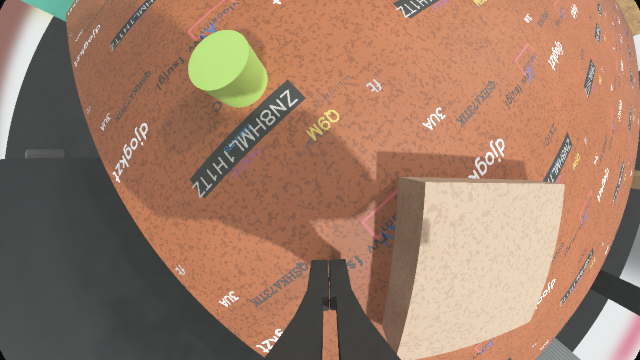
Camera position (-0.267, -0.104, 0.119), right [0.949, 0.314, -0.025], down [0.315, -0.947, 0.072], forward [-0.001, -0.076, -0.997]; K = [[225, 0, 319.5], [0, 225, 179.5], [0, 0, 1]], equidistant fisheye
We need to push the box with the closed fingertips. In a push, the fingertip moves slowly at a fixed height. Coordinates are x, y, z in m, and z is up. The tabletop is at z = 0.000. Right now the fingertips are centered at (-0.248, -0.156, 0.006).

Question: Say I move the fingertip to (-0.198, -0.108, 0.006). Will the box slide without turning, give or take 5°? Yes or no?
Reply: No
